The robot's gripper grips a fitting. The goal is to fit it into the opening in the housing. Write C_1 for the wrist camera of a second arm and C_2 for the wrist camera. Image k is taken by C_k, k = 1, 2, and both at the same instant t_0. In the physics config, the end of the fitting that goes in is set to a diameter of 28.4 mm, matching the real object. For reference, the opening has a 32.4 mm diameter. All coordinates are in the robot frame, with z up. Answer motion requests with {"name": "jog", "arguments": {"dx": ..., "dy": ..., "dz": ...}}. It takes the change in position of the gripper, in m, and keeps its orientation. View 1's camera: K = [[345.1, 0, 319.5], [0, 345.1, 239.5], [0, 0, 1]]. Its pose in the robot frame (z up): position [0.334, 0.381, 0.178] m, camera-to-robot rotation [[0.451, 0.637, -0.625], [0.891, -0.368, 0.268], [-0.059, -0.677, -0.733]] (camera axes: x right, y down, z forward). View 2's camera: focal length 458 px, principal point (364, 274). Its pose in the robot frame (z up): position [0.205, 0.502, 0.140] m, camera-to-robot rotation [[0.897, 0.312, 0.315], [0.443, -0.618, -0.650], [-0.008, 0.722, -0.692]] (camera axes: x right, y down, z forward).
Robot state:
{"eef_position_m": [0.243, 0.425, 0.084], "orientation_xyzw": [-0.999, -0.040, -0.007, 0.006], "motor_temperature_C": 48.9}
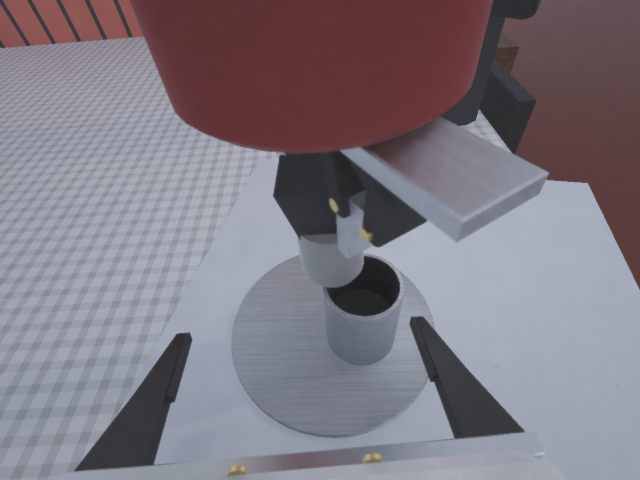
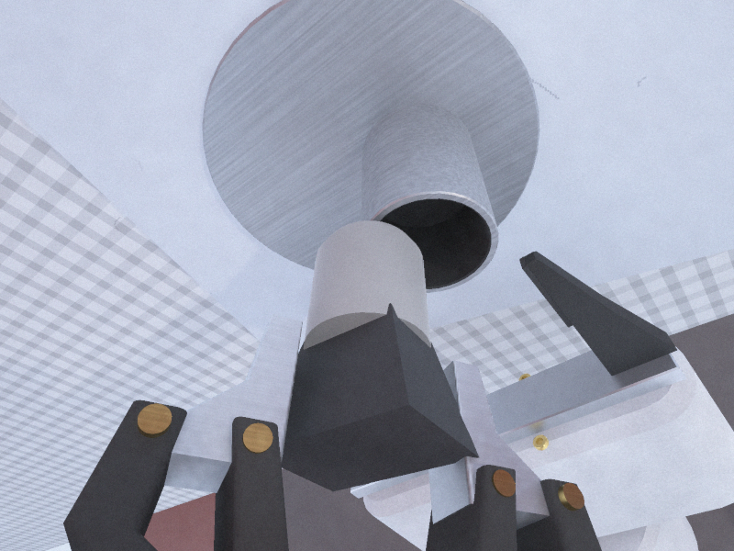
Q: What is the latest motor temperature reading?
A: 48.9 C
